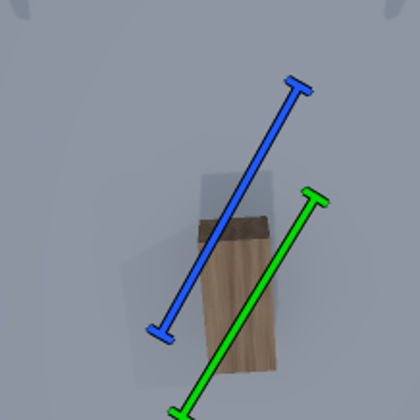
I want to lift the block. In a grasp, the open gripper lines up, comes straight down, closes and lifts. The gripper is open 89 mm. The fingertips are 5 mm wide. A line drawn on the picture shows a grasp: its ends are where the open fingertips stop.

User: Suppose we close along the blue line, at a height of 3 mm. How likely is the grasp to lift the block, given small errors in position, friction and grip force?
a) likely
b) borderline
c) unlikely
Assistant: c
